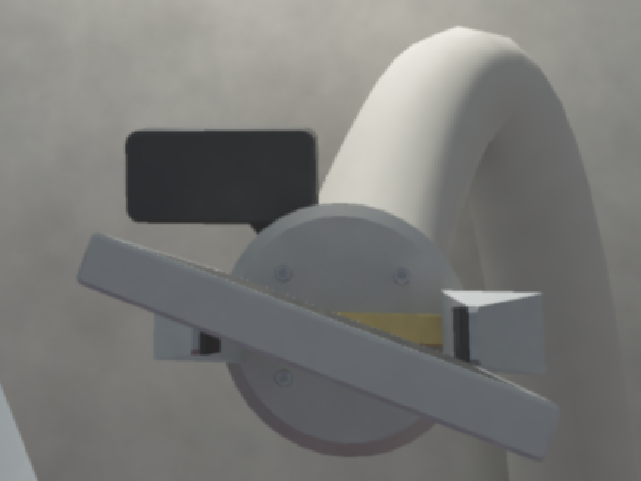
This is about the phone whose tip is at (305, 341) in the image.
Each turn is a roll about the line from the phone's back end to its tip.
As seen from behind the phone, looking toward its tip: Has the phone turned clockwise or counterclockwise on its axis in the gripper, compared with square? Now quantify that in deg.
19° counterclockwise
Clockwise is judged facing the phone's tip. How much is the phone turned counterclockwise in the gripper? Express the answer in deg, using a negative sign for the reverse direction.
-19
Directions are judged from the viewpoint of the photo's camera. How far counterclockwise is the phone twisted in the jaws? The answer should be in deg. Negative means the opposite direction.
-19
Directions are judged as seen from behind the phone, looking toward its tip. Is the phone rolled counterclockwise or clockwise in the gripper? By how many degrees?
19° counterclockwise
